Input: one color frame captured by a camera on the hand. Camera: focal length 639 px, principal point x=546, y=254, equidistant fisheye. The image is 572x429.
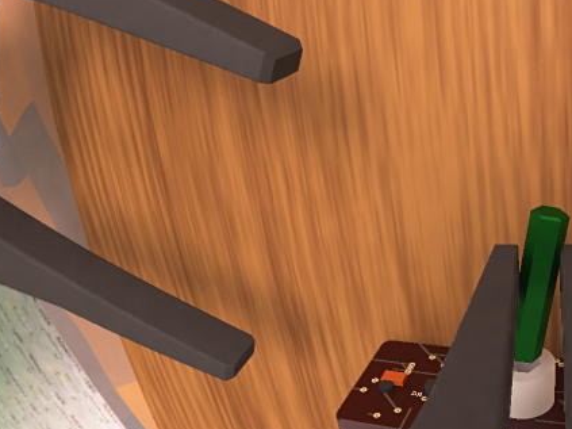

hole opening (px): x=521, y=361
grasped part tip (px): x=523, y=354
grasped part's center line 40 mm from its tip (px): x=549, y=218
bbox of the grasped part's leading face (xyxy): [509, 346, 537, 362]
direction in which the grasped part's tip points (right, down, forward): [-0.17, 0.90, 0.41]
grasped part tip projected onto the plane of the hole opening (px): x=523, y=360
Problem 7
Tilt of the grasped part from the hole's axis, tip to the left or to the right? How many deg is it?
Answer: left, 10°
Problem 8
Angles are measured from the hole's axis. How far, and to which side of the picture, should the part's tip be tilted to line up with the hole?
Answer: 10° to the right
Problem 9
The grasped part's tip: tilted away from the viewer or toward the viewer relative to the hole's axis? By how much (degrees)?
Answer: toward, 1°
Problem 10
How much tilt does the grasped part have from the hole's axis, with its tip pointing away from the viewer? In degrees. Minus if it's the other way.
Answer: -1
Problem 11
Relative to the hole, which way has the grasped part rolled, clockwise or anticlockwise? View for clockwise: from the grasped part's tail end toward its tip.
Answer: anticlockwise
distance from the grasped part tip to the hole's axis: 1.0 mm
